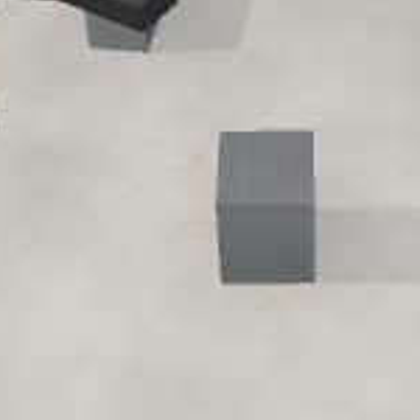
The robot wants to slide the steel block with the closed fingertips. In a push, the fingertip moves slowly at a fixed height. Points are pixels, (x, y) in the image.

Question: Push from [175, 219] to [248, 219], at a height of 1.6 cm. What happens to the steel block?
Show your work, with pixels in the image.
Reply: In the image, it goes mostly right.
The center of mass is at [267, 207]. Projected to the push's height, it's at [267, 219].
The push's line passes through the center of mass.
Pushing right, through the center of mass, slides it with almost no turn.
Answer: It slides along with almost no turn.
